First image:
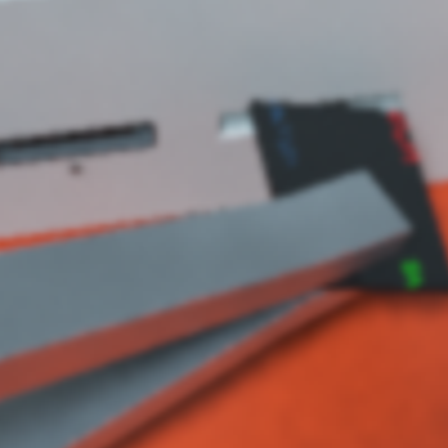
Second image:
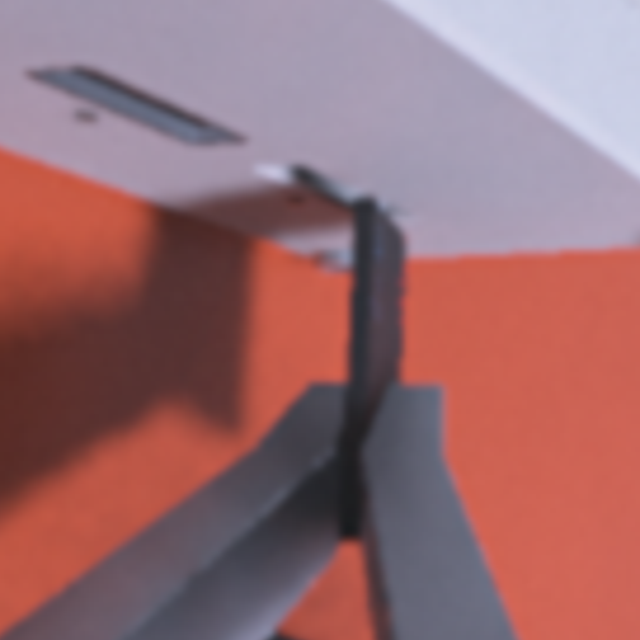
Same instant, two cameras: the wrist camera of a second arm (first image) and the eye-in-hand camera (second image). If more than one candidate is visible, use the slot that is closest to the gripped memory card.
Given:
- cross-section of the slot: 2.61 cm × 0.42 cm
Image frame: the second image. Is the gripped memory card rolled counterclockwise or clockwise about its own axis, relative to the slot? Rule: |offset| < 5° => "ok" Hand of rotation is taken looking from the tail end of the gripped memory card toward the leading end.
clockwise
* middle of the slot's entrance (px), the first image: [312, 114]
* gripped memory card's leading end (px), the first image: [326, 108]
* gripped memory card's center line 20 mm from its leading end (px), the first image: [357, 218]
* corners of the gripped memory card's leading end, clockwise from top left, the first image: [251, 98], [403, 109], [398, 118], [246, 107]
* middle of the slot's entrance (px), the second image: [345, 197]
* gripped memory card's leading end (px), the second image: [382, 217]
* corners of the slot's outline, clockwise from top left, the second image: [260, 169], [299, 167], [419, 221], [384, 222]
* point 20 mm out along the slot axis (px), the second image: [332, 394]
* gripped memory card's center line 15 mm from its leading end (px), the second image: [376, 365]
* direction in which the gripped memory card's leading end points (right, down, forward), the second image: [0.00, -0.97, 0.24]
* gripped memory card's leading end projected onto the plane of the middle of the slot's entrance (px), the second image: [384, 198]
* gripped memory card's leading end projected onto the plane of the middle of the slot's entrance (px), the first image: [323, 97]
